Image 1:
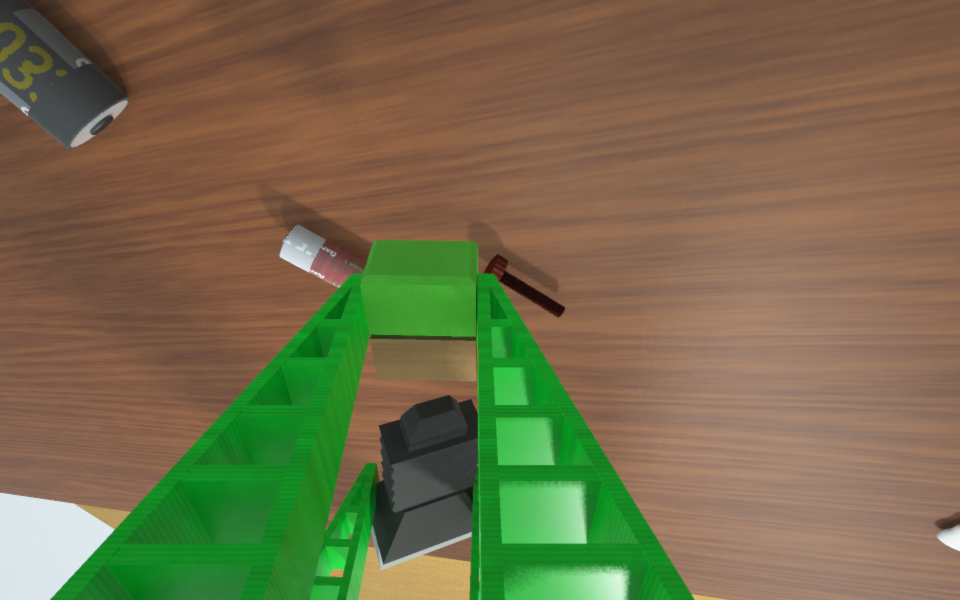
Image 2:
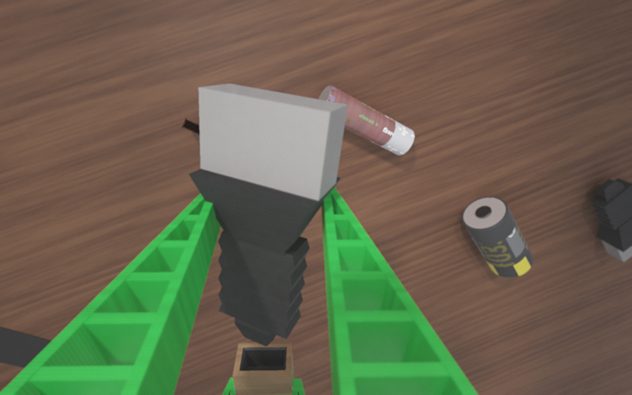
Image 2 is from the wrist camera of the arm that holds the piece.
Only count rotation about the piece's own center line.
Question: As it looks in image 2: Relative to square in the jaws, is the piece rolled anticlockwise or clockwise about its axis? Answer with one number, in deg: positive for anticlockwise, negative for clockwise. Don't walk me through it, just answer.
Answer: -23.3
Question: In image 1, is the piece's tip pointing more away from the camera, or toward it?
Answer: Toward
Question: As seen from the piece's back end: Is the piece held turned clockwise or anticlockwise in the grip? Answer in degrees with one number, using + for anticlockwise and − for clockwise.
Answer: -23.3
